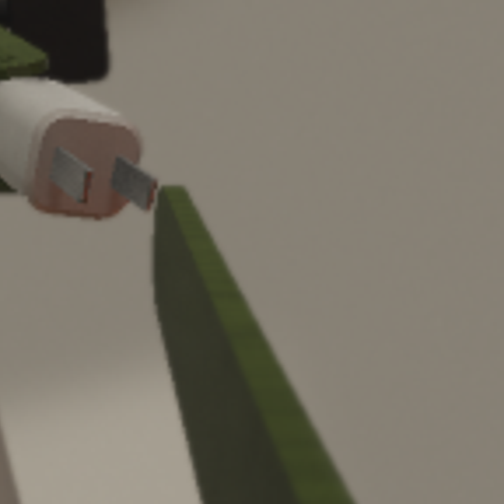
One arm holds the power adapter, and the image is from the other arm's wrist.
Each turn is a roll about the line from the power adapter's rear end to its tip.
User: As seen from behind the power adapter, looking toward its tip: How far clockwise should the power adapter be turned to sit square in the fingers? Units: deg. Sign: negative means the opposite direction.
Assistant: 19

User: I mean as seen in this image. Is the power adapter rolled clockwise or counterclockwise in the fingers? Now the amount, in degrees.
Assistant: clockwise, 19°

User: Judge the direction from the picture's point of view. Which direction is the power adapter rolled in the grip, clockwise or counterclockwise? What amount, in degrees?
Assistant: clockwise, 19°

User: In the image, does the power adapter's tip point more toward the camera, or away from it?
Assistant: toward

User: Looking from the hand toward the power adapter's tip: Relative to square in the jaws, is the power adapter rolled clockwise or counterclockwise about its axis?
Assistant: counterclockwise
